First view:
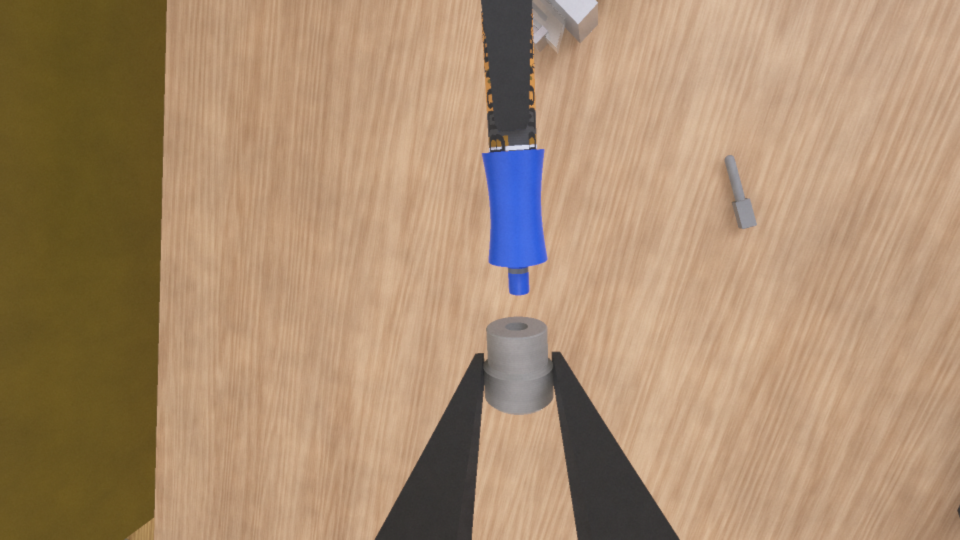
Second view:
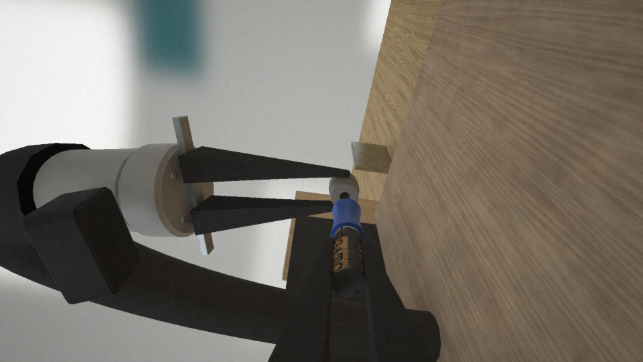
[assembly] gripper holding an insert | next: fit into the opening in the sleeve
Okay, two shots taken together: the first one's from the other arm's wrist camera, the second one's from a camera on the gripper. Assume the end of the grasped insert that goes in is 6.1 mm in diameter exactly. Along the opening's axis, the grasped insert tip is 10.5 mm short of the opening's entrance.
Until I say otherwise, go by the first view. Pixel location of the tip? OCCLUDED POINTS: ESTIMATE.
[519, 292]

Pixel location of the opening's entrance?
[516, 326]

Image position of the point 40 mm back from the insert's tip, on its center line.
[513, 153]

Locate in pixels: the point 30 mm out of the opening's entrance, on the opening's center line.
[512, 227]

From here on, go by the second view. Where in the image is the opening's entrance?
[344, 197]

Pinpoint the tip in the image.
[346, 205]

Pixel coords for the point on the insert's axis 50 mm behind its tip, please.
[347, 248]

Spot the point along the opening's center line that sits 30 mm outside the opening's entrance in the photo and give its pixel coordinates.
[346, 217]

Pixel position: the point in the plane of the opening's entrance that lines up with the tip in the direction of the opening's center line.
[345, 198]

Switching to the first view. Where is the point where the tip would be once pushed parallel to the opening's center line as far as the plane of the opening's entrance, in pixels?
[520, 325]

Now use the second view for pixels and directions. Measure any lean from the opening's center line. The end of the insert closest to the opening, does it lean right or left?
It leans right.

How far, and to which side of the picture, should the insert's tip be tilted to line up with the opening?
2° to the left

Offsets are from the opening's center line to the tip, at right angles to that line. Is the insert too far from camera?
Yes

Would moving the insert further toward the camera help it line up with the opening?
Yes

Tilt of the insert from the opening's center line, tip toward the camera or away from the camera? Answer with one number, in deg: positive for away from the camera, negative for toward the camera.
1

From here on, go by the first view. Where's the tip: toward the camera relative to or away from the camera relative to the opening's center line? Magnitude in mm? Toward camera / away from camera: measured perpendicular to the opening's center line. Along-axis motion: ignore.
Away, 0.6 mm

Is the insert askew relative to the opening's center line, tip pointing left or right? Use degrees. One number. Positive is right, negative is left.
1
